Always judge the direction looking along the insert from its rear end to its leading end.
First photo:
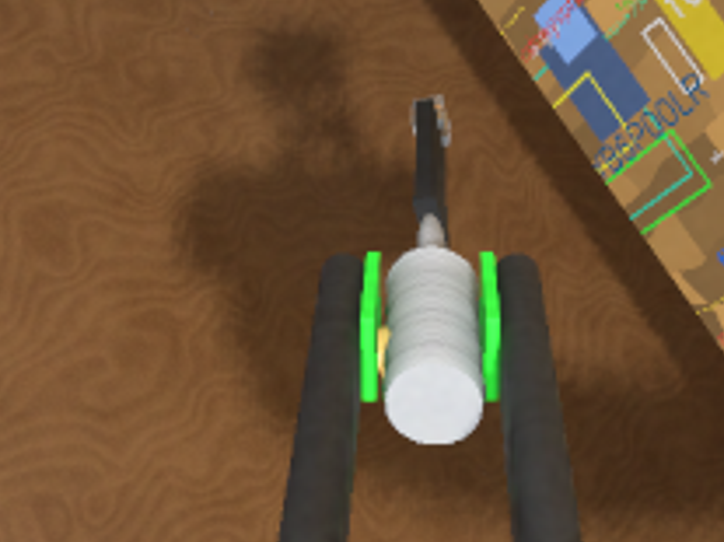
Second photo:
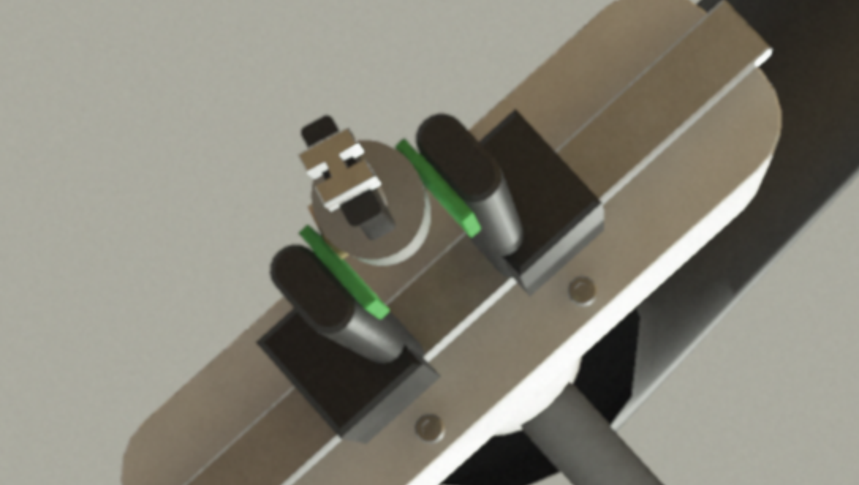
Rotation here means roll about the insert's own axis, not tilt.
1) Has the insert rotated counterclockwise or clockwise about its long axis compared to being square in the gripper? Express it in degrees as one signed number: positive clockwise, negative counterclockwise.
-13.6

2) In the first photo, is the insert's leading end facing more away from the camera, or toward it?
away

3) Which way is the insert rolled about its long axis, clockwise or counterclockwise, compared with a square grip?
counterclockwise
